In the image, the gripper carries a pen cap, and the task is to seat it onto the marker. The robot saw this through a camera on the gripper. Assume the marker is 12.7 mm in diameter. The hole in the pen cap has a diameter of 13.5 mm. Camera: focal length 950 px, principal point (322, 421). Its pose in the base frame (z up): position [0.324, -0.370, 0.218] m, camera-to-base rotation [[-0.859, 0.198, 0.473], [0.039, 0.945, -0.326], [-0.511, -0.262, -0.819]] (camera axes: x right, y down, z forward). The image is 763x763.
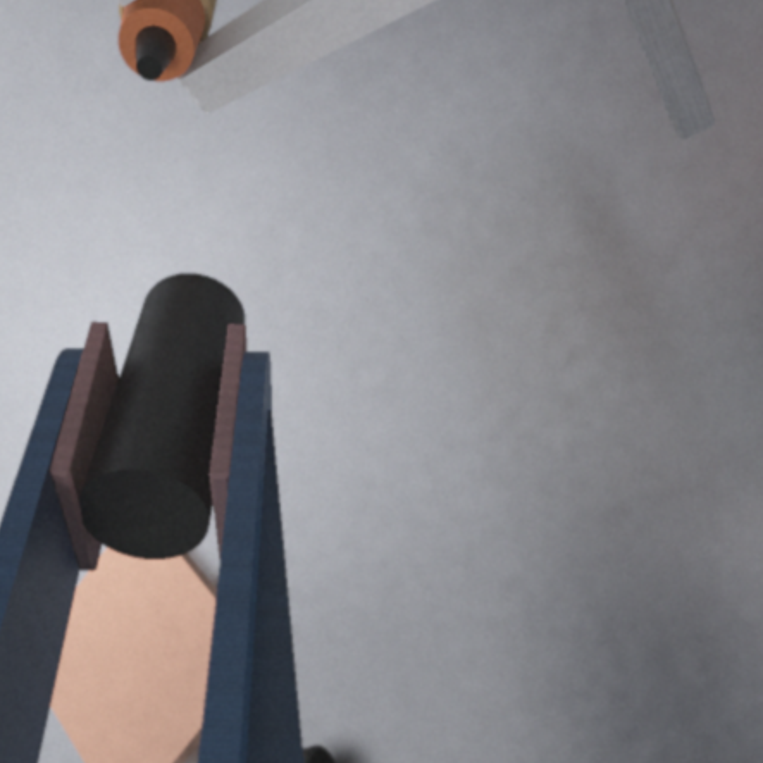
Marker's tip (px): (149, 68)
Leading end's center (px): (194, 315)
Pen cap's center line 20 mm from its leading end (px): (173, 398)
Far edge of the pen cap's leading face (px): (184, 354)
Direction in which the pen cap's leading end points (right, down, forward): [0.04, -0.66, 0.75]
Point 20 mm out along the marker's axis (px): (128, 139)
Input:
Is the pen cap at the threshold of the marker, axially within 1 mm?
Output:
No
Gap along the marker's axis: 20.1 mm
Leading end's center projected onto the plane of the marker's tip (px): (207, 239)
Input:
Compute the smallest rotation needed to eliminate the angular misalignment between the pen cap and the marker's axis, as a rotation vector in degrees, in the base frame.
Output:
[-5, 0, -1]
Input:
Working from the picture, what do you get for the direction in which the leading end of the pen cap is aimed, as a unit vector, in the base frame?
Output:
[0.19, -0.86, -0.47]
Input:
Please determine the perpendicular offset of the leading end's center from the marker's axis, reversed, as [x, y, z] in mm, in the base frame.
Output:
[-9.4, -12.8, 26.3]
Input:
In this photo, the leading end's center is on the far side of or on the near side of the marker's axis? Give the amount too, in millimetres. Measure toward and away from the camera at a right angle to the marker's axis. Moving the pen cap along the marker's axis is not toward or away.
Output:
Far side, 27.1 mm
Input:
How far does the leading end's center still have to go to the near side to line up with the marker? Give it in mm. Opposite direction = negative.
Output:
27.1
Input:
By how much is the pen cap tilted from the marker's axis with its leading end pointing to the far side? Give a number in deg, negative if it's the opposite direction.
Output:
5
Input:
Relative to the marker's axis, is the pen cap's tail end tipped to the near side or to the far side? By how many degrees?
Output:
Near side, 5°
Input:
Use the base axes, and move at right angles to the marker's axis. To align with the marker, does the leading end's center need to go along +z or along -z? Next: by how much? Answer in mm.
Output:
+z, 26.3 mm
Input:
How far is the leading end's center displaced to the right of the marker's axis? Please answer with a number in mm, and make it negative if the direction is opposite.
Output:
14.3
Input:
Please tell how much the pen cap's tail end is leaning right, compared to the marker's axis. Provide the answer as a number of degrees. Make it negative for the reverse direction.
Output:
-3
